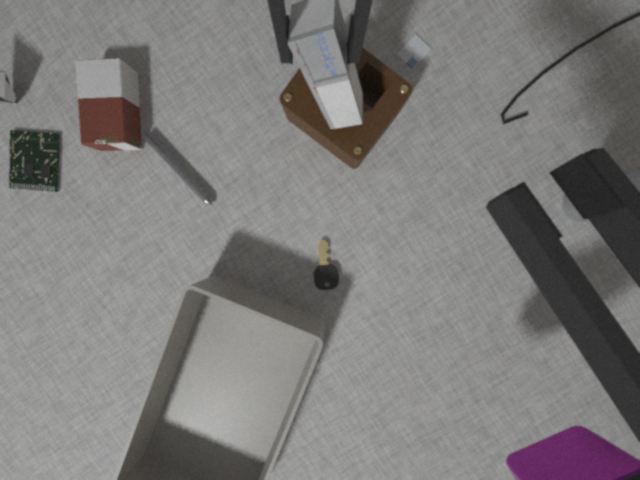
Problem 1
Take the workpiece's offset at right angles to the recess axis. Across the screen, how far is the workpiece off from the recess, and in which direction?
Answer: 10 mm to the left
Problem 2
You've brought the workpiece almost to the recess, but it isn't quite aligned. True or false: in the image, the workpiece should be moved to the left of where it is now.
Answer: False
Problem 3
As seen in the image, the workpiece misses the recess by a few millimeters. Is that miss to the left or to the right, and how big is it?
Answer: To the left, 10 mm
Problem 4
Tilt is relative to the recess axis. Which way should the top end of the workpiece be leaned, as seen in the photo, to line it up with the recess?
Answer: Right
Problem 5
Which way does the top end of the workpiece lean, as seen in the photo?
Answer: Left
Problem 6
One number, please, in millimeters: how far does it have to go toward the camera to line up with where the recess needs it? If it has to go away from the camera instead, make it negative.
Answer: -22 mm
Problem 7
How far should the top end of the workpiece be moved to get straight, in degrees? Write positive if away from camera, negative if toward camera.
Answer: -10°
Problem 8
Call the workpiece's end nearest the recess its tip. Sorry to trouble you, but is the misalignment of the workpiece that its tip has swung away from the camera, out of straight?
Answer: No
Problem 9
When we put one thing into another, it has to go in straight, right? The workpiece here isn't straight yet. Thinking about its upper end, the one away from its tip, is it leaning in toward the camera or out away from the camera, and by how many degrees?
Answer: Out away from the camera, 10 degrees.
